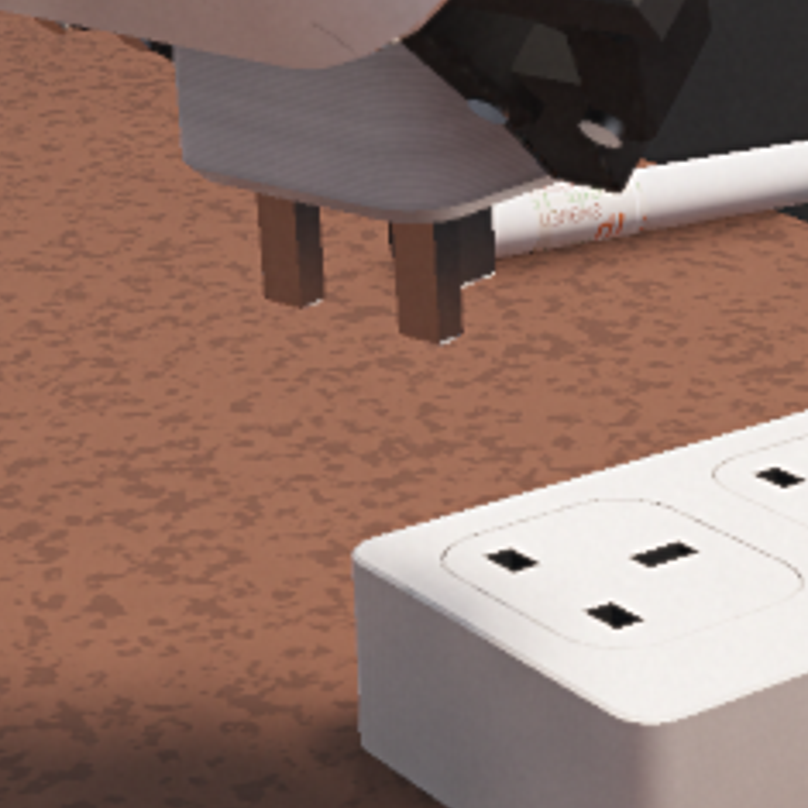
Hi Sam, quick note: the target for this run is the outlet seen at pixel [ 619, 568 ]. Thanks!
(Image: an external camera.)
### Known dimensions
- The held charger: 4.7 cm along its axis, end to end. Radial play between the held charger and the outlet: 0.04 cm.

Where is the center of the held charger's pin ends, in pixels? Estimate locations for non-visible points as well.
x=418, y=298

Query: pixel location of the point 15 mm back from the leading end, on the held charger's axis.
x=411, y=174

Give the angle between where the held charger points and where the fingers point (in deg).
45°

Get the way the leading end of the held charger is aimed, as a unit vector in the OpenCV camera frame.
[0.04, 0.93, 0.37]

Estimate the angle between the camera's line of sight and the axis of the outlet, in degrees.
66°

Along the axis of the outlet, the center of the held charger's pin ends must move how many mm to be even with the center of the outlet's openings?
45 mm

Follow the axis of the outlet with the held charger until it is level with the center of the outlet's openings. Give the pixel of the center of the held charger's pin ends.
x=429, y=642

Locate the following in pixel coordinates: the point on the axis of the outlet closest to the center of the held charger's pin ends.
x=618, y=241

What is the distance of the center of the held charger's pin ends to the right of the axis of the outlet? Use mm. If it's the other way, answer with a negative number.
-24

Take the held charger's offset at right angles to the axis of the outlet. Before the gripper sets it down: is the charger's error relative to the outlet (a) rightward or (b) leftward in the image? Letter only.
b

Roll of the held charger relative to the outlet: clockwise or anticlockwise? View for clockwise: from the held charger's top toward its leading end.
anticlockwise

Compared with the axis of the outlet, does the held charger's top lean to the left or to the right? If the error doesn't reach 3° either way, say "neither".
neither

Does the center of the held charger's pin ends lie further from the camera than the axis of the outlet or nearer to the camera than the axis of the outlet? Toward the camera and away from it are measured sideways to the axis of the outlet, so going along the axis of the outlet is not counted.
nearer

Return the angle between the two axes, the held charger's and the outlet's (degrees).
1°
